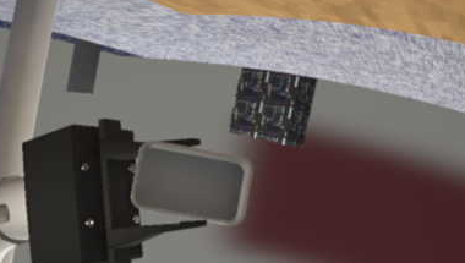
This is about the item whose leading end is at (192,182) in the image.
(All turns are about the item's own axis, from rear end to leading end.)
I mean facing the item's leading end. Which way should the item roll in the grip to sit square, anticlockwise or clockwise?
anticlockwise
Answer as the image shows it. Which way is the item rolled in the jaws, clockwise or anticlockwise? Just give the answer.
clockwise
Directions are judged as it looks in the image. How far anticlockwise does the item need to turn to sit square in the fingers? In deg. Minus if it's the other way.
14
